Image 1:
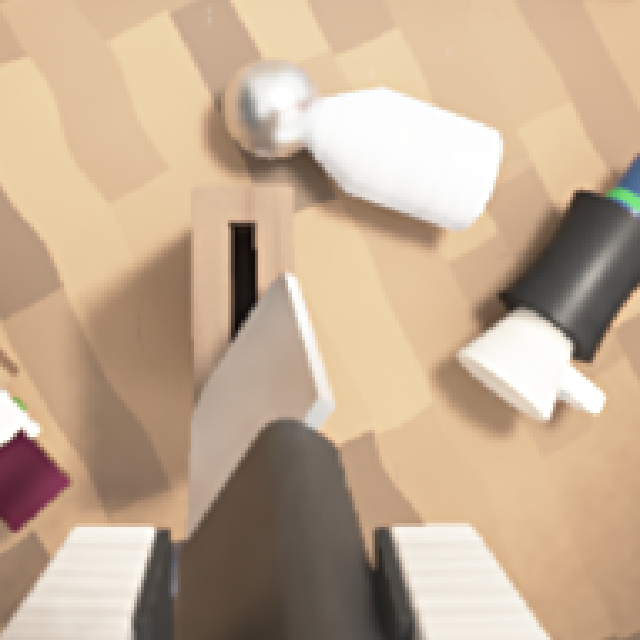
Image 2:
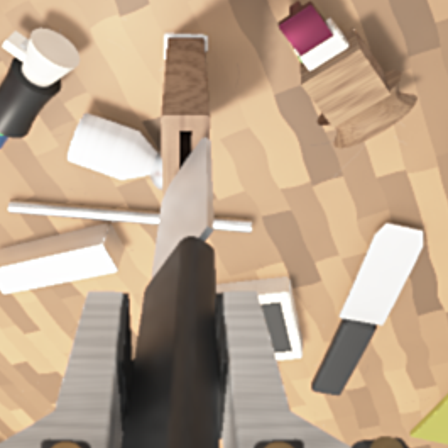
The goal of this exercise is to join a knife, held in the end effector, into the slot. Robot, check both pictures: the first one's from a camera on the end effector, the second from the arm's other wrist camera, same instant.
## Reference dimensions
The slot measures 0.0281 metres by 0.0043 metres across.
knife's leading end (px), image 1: (241, 334)
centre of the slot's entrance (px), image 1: (243, 312)
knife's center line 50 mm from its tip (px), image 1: (251, 445)
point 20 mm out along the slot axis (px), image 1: (243, 315)
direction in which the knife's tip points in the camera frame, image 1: [-0.04, -0.30, 0.95]
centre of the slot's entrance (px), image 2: (185, 167)
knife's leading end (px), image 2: (186, 162)
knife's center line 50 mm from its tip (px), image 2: (181, 233)
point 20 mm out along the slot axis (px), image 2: (185, 203)
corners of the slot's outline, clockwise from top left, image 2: (178, 130), (192, 130), (191, 201), (179, 201)
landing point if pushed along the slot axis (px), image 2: (186, 159)
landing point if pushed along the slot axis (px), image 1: (241, 333)

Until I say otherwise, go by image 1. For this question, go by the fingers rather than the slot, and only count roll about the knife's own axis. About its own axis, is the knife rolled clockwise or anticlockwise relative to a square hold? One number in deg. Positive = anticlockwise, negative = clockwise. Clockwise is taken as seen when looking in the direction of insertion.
-32

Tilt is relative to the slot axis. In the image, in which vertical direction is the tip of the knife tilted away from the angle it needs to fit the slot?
Up

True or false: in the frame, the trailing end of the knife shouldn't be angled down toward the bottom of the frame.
True

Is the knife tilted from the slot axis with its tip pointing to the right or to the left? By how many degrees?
left, 2°

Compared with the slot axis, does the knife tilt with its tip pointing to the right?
no

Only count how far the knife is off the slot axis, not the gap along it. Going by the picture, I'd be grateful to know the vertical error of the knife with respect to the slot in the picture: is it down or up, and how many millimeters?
Down, 3 mm

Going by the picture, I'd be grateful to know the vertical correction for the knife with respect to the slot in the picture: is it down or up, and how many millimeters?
Up, 3 mm

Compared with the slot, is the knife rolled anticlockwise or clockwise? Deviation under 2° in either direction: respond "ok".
clockwise

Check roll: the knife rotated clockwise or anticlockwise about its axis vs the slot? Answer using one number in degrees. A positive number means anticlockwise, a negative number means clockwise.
-33
